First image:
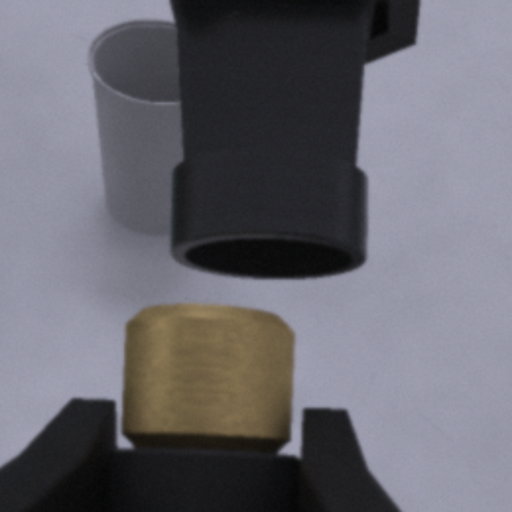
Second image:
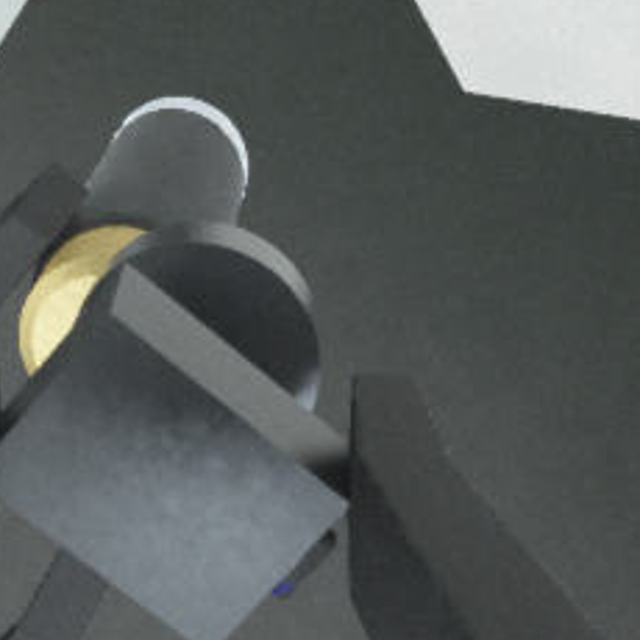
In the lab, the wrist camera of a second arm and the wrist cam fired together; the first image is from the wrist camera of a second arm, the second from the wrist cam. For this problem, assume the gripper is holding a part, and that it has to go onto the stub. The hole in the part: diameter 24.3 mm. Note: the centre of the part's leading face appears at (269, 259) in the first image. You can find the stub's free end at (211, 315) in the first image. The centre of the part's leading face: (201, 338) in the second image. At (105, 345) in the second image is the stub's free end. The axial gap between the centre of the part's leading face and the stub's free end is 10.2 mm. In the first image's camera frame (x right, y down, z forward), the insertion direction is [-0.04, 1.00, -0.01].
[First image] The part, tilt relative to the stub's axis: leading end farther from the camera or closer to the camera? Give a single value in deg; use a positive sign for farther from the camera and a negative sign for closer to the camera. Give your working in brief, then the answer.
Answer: Leading end at (269, 259)
30 mm back along its center line: (272, 54)
If it were straight, that would be at (277, 52)
The difference has a component of 2.8 px farther from the camera
At about 2.65 px/mm, that's 2.8 / 2.65 = 1.1 mm
Its back end leans asin(1.1 / 30) = 2° that way, so its leading end points closer to the camera
Answer: -2
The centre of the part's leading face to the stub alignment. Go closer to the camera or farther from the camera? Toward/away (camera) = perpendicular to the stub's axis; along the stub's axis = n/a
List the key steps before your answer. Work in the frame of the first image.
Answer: The first image: leading end at (269, 259), stub at (211, 315)
The second image: leading end at (201, 338), stub at (105, 345)
Let g be the gap along the axis, d the offset away from the first image's camera, and s the offset to the right in the first image
s ≈ 7.7 mm
In the first image it looks 8.4 mm out along the axis: 0.99 g - 0.15 d = 8.4
In the second image it looks -5.2 mm out along the axis: 0.34 g - 0.91 d + 0.22 s = -5.2
Solving: g = 10.2 mm, d = 11.4 mm
Answer: closer
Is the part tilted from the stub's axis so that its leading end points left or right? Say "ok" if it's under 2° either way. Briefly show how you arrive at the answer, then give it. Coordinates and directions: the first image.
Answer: Leading end at (269, 259)
30 mm back along its center line: (272, 54)
If it were straight, that would be at (277, 52)
The difference has a component of 4.5 px left
At about 6.92 px/mm, that's 4.5 / 6.92 = 0.7 mm
Its back end leans asin(0.7 / 30) = 1° that way, so its leading end points right
Answer: ok
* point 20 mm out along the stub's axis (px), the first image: (217, 165)
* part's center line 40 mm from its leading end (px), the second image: (171, 453)
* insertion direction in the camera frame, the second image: [-0.02, -0.39, 0.92]
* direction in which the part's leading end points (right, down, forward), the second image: [-0.02, -0.35, 0.93]
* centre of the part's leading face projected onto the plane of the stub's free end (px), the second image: (207, 312)
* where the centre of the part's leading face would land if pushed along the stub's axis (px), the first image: (266, 329)
